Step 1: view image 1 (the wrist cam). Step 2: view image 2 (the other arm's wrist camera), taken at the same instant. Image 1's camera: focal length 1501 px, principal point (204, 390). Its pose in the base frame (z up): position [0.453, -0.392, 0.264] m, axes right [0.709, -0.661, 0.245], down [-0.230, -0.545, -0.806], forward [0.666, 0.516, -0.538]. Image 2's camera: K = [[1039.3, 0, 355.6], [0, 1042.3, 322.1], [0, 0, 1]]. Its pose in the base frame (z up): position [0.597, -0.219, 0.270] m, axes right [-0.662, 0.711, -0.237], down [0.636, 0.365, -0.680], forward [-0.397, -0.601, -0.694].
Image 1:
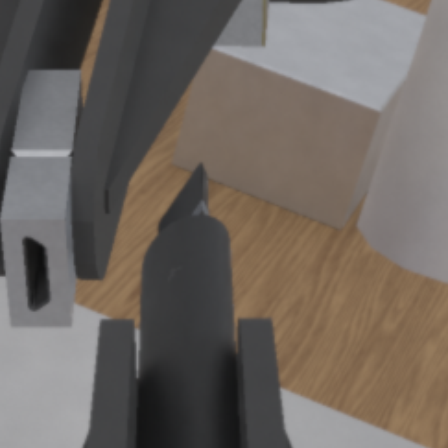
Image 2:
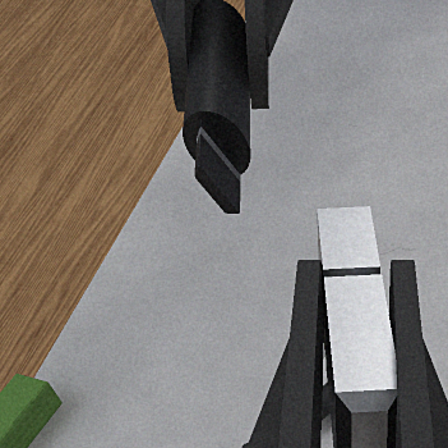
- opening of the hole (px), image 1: (37, 274)
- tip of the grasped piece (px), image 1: (185, 195)
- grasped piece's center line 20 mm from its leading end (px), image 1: (186, 319)
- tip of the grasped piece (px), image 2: (215, 193)
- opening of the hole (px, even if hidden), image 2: (344, 252)
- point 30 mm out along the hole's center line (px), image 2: (328, 130)
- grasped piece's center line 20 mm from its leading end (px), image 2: (218, 109)
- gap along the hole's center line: 0.1 mm
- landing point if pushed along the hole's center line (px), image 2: (215, 193)
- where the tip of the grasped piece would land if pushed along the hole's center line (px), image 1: (185, 194)
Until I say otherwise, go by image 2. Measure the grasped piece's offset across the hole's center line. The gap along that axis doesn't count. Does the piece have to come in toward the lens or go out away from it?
out
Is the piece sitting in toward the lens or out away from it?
in
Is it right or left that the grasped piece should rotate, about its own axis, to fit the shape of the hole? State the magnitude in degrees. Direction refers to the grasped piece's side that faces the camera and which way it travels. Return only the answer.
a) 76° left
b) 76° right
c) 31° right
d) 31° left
c
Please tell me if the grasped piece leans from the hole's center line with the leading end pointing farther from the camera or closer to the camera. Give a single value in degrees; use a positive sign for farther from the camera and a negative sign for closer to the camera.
0
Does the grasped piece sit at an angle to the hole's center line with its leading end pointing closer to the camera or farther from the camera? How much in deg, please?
0°
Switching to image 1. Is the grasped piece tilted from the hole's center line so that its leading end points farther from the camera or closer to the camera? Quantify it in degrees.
0°
